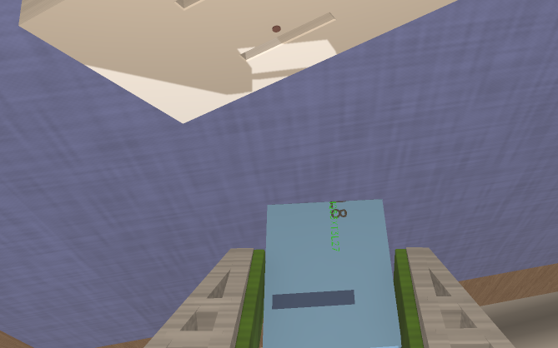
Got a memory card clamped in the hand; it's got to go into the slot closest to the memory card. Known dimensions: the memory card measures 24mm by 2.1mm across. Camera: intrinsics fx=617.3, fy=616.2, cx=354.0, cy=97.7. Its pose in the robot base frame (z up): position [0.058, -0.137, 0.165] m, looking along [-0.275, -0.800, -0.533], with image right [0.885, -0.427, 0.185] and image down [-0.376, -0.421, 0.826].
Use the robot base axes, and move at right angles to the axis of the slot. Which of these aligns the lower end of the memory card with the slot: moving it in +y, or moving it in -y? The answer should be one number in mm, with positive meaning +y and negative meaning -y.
6.1
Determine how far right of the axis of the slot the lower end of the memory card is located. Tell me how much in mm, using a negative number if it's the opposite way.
2.3
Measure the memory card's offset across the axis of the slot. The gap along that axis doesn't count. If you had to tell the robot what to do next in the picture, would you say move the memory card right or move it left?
I'd say move it left.
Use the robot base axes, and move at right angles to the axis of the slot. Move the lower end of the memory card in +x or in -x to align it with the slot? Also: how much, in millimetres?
+x, 0.3 mm
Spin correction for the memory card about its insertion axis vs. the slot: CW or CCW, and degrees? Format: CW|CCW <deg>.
CCW 29
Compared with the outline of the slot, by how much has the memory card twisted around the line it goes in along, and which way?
Clockwise, 29°.
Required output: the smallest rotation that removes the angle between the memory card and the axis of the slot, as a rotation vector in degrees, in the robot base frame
[15, -1, 0]
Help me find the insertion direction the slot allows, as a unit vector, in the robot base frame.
[0.00, 0.00, -1.00]
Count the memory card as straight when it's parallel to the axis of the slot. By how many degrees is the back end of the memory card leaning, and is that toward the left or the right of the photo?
6°, toward the left.
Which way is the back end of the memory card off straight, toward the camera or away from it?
Toward the camera, by 14°.
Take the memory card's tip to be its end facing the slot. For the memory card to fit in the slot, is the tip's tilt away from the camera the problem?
Yes
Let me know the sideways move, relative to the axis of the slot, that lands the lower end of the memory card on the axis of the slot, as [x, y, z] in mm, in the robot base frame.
[0.3, 6.1, 0.0]
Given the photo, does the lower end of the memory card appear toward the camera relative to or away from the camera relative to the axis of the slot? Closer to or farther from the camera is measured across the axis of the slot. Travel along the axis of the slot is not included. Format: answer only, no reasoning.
Away
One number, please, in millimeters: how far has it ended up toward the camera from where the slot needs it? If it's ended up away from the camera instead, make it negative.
-5.7 mm
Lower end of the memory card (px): [325, 204]
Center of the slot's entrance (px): [286, 37]
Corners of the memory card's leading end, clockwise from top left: [267, 204], [382, 198], [381, 204], [268, 210]
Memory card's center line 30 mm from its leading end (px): [332, 342]
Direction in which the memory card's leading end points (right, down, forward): [-0.08, -0.68, 0.72]
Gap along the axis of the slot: 41.2 mm
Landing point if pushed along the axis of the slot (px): [298, 50]
